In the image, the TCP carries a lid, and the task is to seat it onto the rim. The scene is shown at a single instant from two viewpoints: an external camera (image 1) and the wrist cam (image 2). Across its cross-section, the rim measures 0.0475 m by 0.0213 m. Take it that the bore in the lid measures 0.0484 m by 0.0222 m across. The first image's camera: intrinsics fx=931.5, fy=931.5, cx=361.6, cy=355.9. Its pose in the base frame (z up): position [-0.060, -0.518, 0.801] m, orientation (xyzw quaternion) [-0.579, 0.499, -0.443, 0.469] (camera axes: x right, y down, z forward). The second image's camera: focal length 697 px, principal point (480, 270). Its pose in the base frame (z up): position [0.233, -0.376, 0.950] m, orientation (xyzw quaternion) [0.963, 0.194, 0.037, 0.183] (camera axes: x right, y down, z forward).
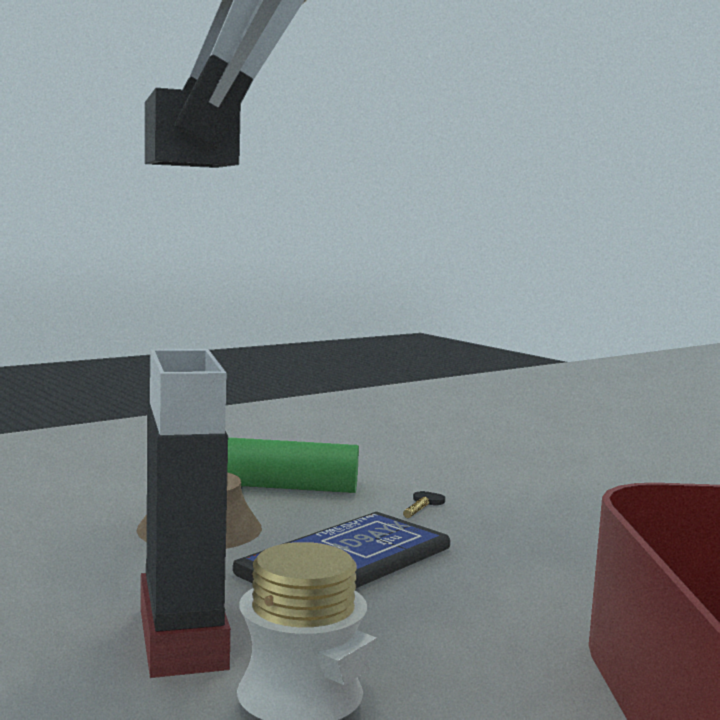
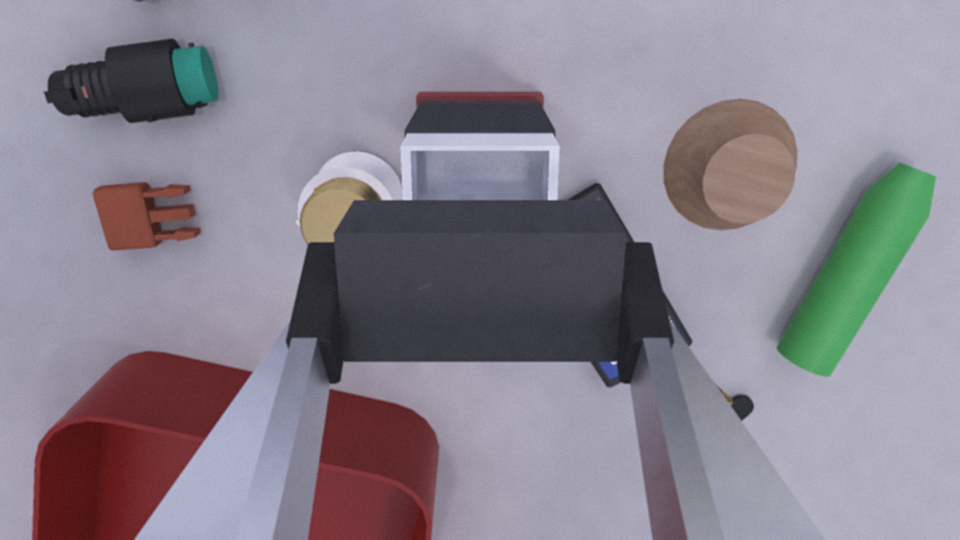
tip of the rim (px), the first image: (186, 360)
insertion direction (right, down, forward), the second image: [0.00, -0.37, 0.93]
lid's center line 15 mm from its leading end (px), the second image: (480, 285)
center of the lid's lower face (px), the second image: (480, 258)
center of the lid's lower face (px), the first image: (188, 164)
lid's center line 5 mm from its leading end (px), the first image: (188, 149)
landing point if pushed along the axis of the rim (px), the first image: (186, 360)
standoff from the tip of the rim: 67 mm
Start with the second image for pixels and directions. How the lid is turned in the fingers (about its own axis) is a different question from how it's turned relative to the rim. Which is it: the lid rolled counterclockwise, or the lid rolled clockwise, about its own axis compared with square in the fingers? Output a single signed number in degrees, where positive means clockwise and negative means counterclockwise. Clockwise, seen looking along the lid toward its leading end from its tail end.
0
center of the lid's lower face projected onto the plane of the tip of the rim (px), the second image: (480, 180)
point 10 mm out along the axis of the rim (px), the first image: (186, 332)
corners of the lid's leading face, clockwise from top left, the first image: (144, 164), (155, 160), (239, 165), (216, 168)
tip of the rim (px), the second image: (480, 180)
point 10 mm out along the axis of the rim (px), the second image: (480, 189)
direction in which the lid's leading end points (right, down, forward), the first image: [-0.04, 0.98, 0.17]
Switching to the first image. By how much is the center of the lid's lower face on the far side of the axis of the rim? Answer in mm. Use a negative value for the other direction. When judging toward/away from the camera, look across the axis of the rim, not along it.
0
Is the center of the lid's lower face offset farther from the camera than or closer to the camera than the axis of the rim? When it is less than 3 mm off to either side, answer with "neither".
neither
